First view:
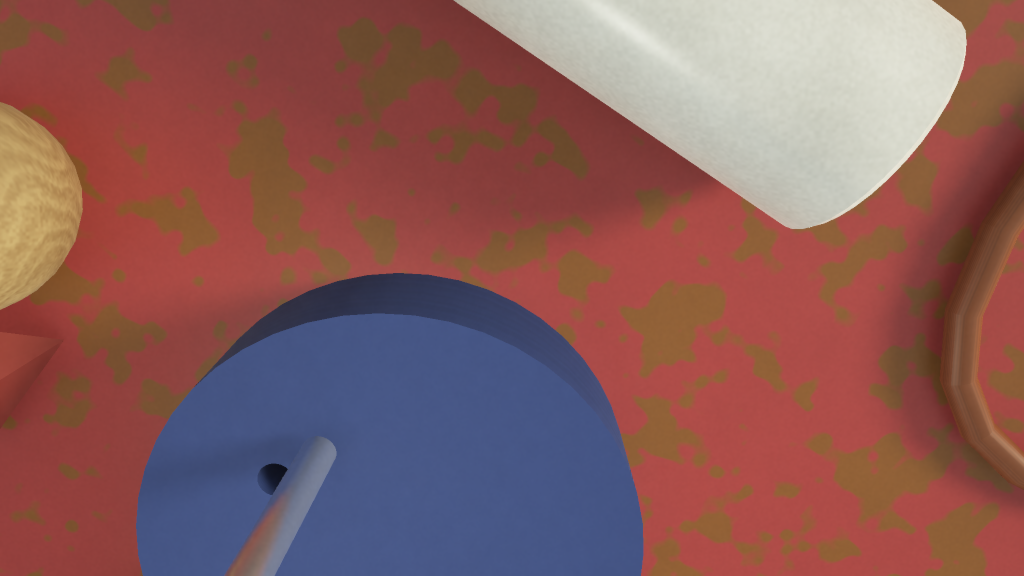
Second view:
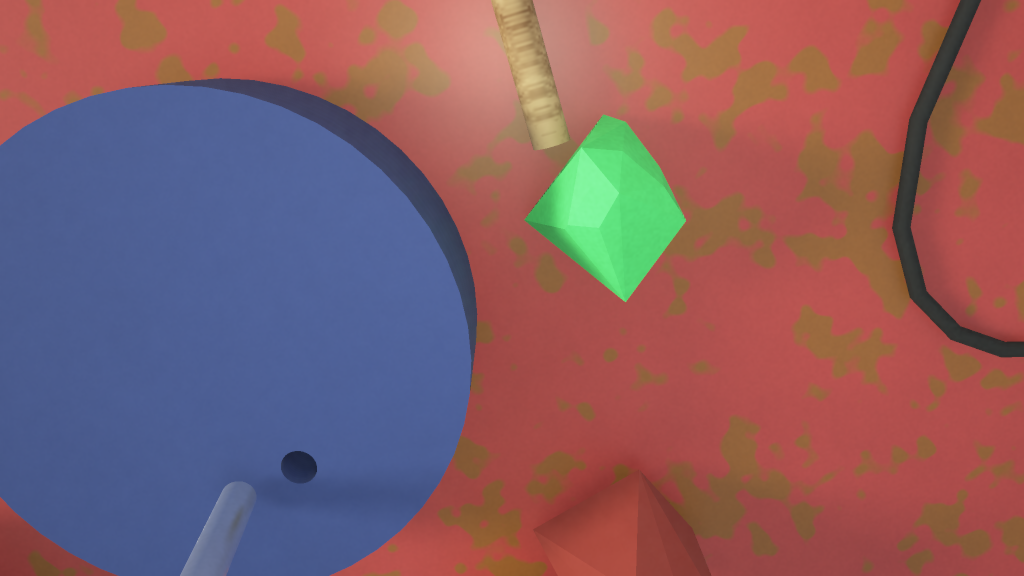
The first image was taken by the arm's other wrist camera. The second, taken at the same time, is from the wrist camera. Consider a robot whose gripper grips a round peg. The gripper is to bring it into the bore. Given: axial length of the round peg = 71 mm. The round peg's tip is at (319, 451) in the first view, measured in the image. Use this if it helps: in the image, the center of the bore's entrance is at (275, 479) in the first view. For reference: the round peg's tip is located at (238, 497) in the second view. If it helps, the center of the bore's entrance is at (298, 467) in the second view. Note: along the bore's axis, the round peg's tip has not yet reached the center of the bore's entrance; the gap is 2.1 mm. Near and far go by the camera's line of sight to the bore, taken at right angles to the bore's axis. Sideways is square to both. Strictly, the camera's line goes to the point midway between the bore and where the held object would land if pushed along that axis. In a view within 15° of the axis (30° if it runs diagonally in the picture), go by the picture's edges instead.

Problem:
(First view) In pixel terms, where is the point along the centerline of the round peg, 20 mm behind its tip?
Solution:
(268, 541)
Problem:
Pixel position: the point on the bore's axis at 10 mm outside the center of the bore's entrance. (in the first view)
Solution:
(255, 516)
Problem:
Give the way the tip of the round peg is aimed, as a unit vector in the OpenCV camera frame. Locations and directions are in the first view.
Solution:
[0.09, -0.36, 0.93]
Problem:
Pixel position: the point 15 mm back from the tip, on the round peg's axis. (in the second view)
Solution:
(214, 551)
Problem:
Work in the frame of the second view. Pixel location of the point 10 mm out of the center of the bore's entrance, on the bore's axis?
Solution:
(280, 503)
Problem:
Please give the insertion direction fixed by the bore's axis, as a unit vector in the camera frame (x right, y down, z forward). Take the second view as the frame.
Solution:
[0.00, -0.28, 0.96]
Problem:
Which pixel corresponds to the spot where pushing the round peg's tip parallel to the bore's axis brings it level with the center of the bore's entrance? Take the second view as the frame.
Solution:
(243, 489)
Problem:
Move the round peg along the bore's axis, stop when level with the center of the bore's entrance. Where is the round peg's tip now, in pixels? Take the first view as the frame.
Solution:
(322, 444)
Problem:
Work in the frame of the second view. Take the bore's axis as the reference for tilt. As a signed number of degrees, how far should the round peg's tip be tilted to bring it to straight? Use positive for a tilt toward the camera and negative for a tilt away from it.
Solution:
+6°
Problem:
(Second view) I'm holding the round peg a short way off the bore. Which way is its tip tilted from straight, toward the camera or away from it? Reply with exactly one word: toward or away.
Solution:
away
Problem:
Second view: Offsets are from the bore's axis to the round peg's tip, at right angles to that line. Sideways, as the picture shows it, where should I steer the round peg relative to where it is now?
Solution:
Further right
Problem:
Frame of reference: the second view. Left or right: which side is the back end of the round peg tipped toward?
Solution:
Right
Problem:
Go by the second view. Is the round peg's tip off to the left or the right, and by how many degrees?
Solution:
The left, 4°
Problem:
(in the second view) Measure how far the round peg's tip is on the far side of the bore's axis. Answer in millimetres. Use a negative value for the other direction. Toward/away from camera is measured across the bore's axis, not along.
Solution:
7.4
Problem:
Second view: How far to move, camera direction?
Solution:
7.4 mm toward the camera.
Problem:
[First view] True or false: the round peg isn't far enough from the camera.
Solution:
True
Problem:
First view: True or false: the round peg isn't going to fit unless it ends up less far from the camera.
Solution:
False
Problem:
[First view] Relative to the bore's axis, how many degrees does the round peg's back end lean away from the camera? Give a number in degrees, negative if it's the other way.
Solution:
7
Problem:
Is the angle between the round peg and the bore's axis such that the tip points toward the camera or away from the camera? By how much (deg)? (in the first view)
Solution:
toward, 7°
